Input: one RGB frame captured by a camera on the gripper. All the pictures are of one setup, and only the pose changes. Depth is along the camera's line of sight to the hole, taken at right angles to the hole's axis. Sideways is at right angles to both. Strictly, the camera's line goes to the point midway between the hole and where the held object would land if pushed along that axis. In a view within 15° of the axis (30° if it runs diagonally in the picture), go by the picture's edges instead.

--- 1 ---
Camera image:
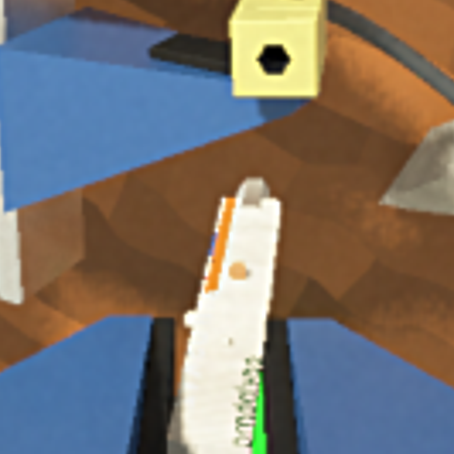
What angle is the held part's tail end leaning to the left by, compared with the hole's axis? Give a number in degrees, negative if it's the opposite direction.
-2
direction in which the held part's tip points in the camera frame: [0.14, -0.42, 0.90]

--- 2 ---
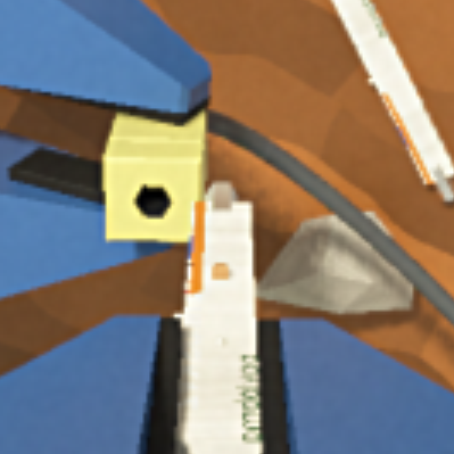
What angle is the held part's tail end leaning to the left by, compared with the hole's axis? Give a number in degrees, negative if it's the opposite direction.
-1
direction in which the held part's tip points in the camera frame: [0.05, -0.41, 0.91]

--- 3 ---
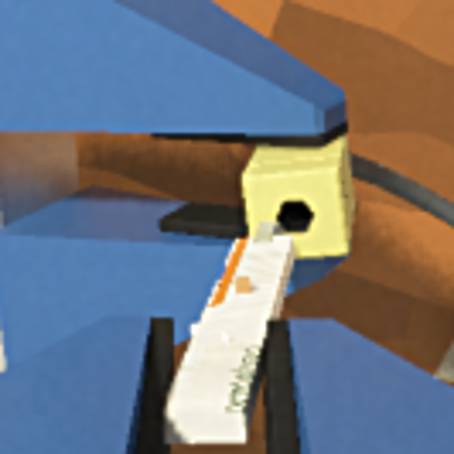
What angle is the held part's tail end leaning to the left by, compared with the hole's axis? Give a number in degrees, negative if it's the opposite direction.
0
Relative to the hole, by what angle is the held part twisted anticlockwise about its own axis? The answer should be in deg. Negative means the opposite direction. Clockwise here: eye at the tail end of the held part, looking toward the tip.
-1
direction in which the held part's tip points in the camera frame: [0.19, -0.27, 0.94]

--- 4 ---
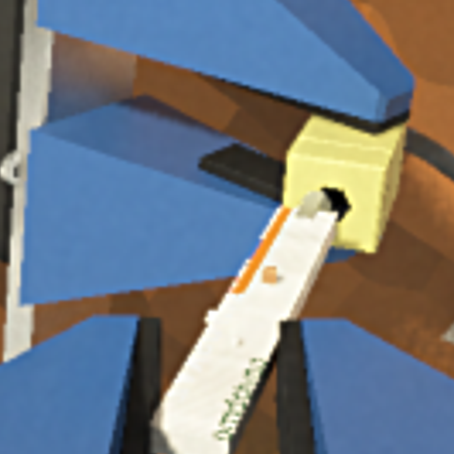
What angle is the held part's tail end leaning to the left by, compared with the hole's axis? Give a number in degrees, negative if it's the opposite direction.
0
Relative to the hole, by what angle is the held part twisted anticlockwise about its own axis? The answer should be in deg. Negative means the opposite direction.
2
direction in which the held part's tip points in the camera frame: [0.32, -0.38, 0.87]

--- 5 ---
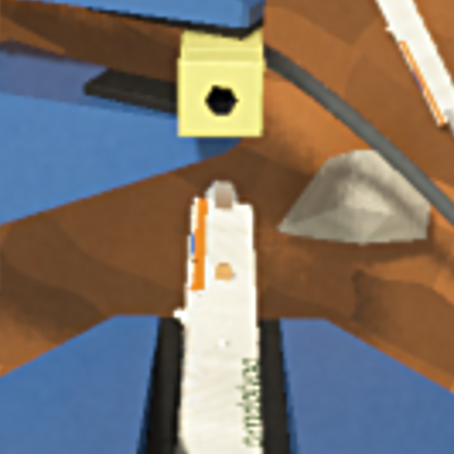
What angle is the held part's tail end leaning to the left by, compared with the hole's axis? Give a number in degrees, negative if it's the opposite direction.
0
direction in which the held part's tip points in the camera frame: [0.05, -0.41, 0.91]

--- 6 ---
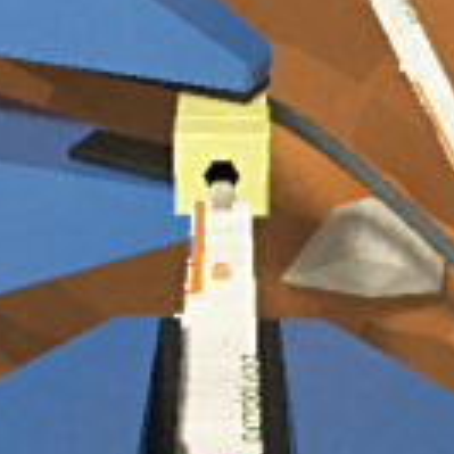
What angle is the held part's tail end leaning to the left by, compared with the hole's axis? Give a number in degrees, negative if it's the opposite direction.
0
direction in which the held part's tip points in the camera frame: [0.05, -0.41, 0.91]
